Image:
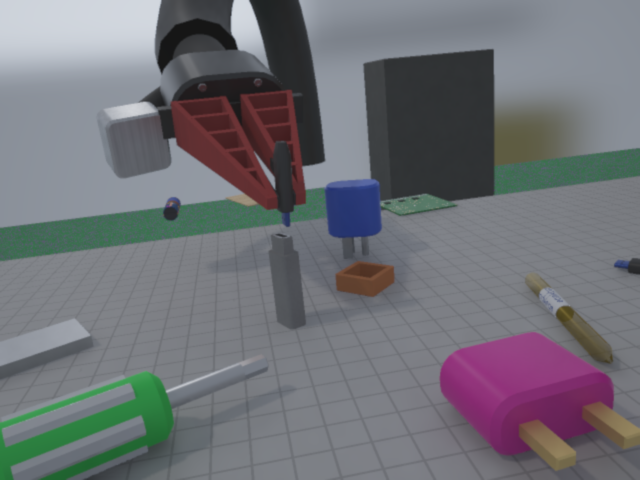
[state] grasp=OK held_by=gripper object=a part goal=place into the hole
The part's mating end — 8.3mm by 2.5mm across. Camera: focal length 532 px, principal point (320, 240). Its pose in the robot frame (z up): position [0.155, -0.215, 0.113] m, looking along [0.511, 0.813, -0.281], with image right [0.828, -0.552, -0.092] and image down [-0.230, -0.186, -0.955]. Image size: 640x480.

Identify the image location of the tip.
(286, 225)

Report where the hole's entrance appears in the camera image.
(281, 235)

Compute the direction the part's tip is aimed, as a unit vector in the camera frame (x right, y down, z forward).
[0.04, 0.96, 0.27]

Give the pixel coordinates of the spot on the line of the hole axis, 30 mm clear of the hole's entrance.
(273, 172)

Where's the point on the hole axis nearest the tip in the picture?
(280, 225)

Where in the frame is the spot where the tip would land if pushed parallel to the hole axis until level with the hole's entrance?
(287, 235)

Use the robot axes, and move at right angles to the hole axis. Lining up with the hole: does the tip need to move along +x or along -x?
-x

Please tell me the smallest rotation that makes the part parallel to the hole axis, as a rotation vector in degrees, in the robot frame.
[-1, -3, 0]

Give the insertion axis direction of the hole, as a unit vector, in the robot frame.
[0.00, 0.00, -1.00]

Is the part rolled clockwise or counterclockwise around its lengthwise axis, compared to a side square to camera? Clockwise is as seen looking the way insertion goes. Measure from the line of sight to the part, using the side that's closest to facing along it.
Counterclockwise

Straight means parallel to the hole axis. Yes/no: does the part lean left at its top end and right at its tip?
no
